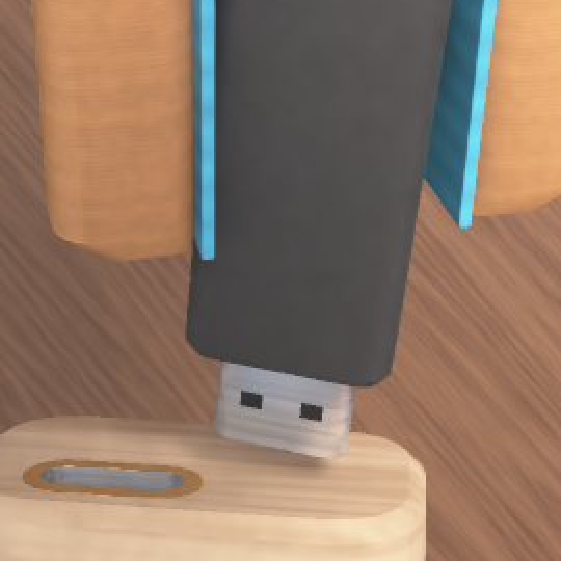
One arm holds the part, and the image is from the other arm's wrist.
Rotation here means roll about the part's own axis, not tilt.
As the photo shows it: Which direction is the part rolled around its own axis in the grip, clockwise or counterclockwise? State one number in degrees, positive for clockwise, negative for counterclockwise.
24.9
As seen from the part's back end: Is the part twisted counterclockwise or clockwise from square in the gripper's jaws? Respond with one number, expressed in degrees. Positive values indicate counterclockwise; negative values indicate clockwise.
-24.9
